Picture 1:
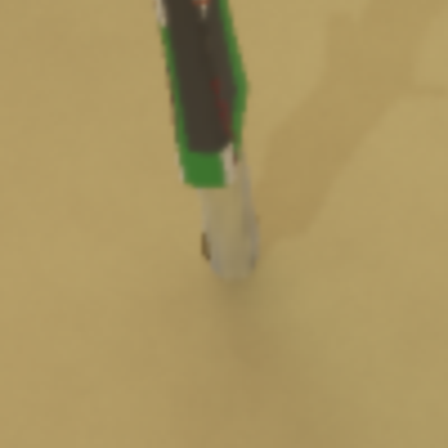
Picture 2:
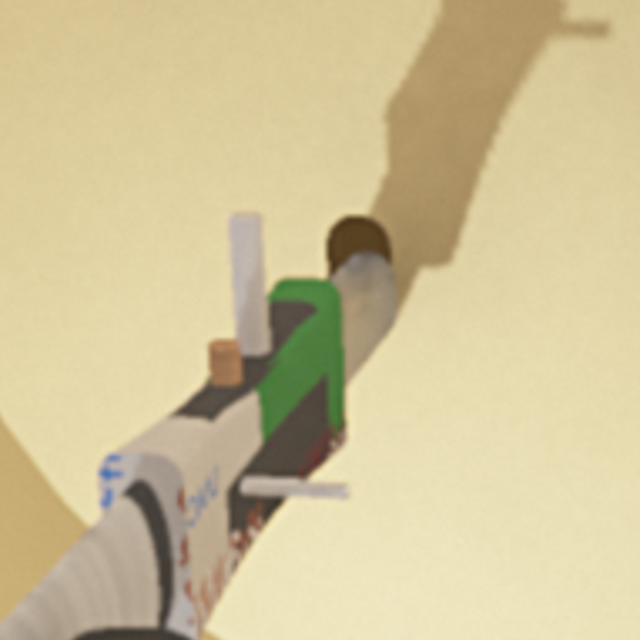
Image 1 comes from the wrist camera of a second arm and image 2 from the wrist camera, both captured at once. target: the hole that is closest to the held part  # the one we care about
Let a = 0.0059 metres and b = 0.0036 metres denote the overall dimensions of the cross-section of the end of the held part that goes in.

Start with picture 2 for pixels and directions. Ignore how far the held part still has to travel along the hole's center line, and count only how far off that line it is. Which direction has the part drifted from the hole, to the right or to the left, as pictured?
It has drifted to the right.
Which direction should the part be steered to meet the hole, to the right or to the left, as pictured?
It should be steered to the left.
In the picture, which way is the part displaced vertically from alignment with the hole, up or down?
Down
